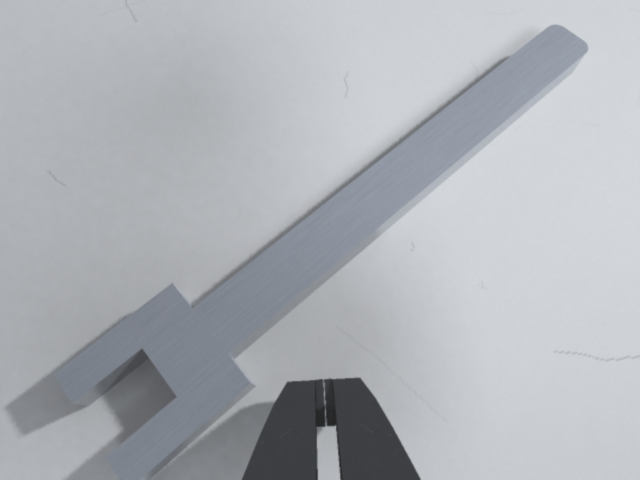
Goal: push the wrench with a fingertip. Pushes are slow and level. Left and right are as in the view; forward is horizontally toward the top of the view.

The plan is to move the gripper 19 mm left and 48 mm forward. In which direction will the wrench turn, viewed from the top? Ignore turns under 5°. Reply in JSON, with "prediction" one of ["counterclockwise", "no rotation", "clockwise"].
{"prediction": "clockwise"}

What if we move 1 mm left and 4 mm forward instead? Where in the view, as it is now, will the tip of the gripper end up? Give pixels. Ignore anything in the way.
[320, 371]
